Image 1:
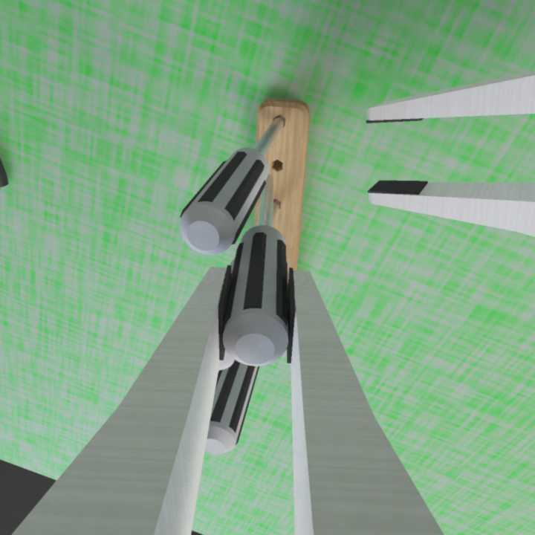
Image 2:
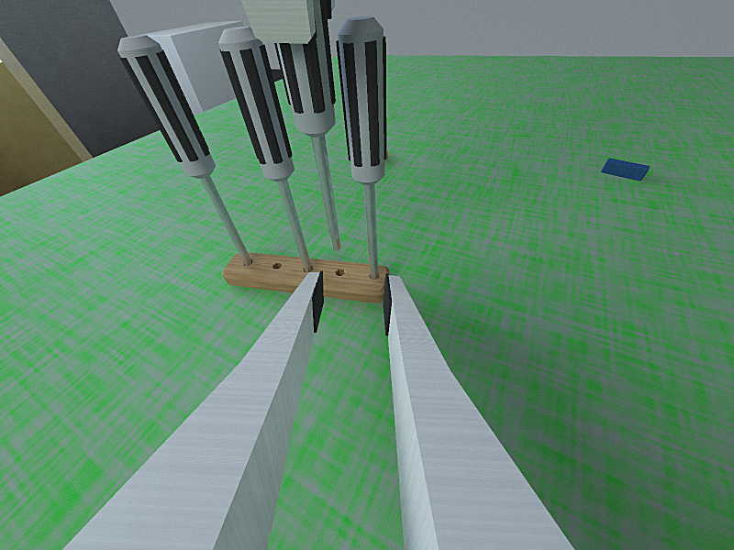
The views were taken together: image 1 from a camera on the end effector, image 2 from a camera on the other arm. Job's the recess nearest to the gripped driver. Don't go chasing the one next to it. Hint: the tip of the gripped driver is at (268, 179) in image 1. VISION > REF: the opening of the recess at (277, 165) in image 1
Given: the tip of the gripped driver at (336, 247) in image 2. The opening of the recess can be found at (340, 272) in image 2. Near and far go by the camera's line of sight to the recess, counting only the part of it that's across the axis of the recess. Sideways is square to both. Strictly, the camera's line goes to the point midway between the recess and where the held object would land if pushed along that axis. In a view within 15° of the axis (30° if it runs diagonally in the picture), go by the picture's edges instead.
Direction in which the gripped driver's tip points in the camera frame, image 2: [0.04, 0.56, 0.83]
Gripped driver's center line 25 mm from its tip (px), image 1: (267, 197)
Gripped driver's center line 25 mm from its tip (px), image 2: (331, 216)
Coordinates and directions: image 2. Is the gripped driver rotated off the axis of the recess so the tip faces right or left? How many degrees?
0°
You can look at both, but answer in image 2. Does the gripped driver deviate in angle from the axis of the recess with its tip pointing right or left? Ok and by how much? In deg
0°
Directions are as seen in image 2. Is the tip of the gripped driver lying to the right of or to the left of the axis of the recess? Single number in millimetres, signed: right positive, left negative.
0.3
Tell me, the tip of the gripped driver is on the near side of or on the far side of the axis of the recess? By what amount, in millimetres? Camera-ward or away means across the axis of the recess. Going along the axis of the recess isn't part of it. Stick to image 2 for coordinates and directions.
0.6 mm to the far side
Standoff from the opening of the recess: 19.6 mm
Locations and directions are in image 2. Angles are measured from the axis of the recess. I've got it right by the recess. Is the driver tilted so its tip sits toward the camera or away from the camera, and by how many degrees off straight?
Tip away from the camera, 10°
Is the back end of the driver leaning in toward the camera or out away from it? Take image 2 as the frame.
toward
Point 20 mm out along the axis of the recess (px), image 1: (269, 179)
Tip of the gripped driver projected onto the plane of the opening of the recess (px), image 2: (340, 271)
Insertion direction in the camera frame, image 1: [0.19, -0.52, 0.83]
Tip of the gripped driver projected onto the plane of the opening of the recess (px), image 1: (275, 165)
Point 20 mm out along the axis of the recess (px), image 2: (336, 248)
